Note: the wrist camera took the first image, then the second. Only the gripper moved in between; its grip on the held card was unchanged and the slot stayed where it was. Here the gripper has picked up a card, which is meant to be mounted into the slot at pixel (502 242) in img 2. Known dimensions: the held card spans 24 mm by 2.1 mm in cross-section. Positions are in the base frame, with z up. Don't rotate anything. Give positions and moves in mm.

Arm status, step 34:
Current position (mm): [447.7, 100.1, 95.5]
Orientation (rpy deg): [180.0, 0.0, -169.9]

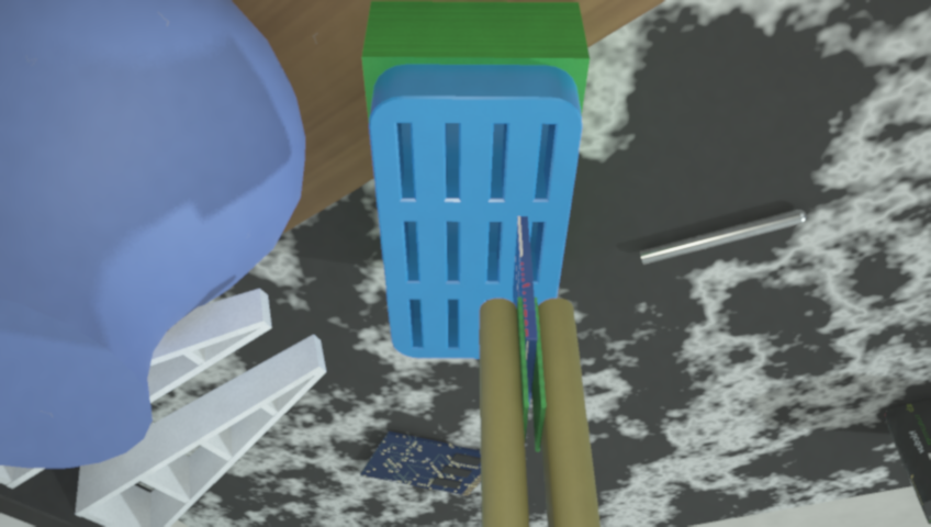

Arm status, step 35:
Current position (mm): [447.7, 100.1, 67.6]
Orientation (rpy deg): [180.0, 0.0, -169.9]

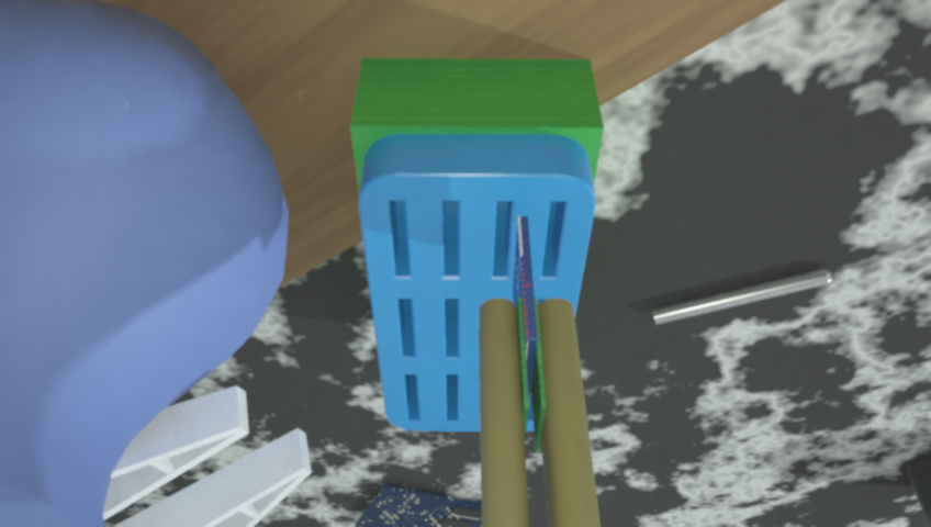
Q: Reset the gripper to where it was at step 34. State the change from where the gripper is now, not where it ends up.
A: [0.0, 0.0, 27.9]

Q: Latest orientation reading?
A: [180.0, 0.0, -169.9]

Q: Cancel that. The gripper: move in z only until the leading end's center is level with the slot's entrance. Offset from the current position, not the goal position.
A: [0.0, 0.0, -9.1]
